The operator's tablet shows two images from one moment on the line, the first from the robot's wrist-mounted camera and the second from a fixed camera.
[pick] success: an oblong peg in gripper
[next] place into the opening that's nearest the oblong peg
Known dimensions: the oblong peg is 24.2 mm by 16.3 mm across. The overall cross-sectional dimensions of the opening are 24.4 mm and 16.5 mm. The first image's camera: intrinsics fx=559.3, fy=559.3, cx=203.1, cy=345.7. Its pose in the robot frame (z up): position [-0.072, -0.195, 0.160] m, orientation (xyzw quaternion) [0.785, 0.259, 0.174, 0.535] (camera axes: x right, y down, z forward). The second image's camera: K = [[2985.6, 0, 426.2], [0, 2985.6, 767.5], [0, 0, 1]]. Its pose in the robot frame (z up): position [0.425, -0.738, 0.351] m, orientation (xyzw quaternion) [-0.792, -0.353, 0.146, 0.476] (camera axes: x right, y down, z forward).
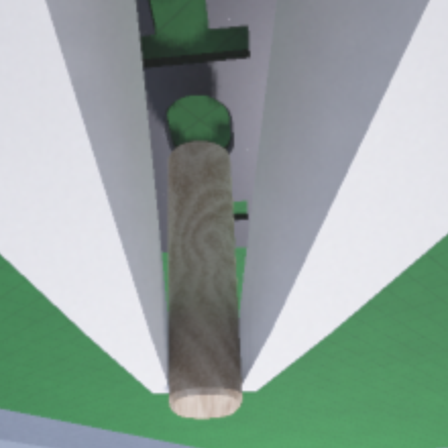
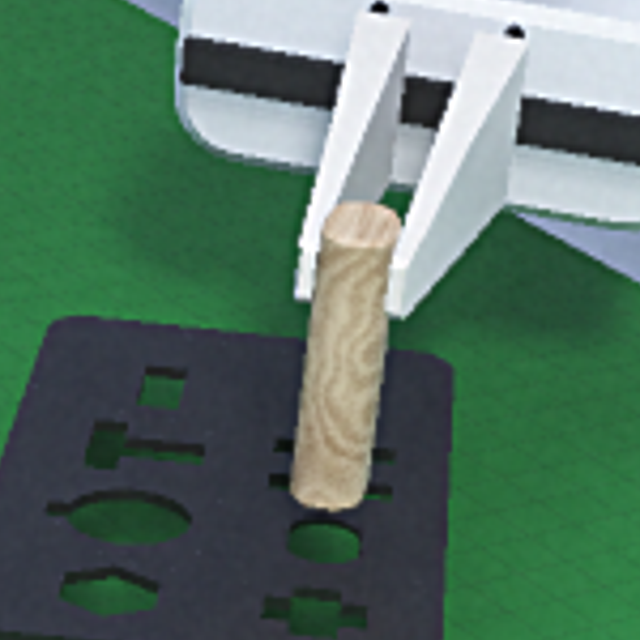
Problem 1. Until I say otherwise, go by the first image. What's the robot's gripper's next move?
Twist the oblong peg 7° counterclockwise, as seen from its tail end. Then push it straight in.

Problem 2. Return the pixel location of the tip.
(199, 169)

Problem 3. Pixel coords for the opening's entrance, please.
(199, 132)

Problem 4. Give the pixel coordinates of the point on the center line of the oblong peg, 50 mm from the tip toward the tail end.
(203, 345)

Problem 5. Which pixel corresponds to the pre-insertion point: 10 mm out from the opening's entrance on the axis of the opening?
(199, 162)

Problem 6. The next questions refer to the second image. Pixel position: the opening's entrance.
(324, 537)

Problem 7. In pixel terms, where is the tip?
(328, 489)

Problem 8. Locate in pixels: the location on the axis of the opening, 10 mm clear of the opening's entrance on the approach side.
(328, 497)

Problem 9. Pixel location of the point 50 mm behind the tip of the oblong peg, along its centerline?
(354, 284)

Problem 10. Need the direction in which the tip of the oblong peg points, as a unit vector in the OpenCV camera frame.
[-0.13, 0.84, 0.53]

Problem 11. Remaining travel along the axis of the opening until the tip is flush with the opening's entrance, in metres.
0.0121 m

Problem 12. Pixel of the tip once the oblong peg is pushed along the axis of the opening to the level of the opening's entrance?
(324, 537)

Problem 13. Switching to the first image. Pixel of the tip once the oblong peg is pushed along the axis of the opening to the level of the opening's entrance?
(199, 132)

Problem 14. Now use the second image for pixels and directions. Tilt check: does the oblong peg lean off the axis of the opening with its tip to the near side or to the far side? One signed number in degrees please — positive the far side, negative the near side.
2

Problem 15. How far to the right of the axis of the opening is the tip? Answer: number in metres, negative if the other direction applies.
-0.0001

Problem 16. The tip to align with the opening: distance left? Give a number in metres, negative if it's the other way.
-0.0001
